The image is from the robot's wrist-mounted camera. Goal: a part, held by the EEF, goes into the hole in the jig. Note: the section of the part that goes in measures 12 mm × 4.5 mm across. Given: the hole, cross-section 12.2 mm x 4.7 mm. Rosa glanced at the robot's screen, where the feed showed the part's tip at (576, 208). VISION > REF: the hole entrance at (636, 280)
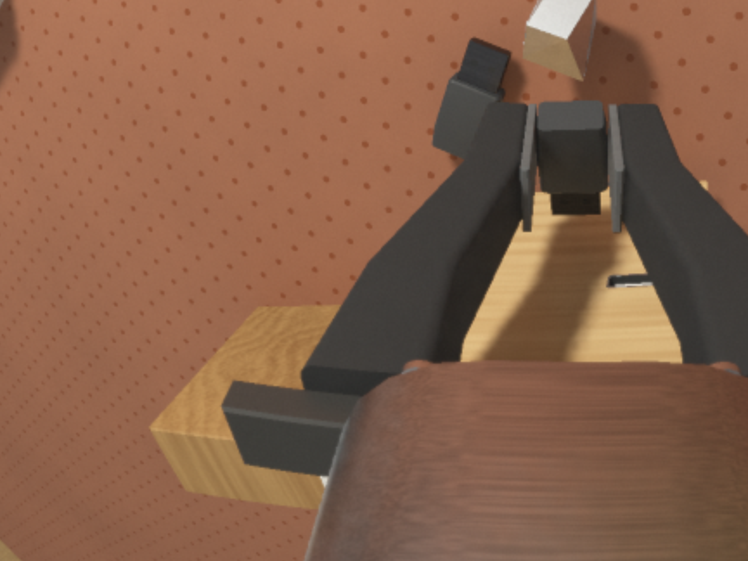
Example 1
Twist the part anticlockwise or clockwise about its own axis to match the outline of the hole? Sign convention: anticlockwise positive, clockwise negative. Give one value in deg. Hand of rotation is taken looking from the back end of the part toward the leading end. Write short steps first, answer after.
Across its leading end, its midline runs from (551, 209) to (600, 207)
Matched to the hole, that would run from (551, 207) to (600, 209)
So it's rolled about 6° anticlockwise
=> -6
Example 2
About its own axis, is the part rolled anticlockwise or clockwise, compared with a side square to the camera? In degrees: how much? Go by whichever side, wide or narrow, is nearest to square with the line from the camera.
3 degrees clockwise
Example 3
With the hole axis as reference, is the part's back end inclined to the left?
No
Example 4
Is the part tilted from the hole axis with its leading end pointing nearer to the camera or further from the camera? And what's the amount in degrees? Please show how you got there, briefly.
If it were straight, the part would be seen about 65° from end-on
It's seen about 37° from end-on
Its back end leans 65 - 37 = 28° nearer to the camera, so its leading end points further from the camera
=> 28 degrees further
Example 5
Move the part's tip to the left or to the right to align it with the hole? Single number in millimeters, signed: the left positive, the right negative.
-11.7
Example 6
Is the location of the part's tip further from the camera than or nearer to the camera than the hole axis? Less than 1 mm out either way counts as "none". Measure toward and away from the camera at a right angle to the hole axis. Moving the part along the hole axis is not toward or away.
Further
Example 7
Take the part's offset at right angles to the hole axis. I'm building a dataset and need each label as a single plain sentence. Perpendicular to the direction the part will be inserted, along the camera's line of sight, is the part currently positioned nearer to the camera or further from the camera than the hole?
It is positioned further from the camera.
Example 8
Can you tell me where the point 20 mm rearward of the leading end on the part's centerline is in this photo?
(572, 156)
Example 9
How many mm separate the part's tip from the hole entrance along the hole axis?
8.8 mm
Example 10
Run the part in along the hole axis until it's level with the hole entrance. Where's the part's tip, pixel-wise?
(580, 239)
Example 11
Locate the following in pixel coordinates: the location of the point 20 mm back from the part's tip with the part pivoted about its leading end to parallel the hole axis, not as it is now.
(565, 133)
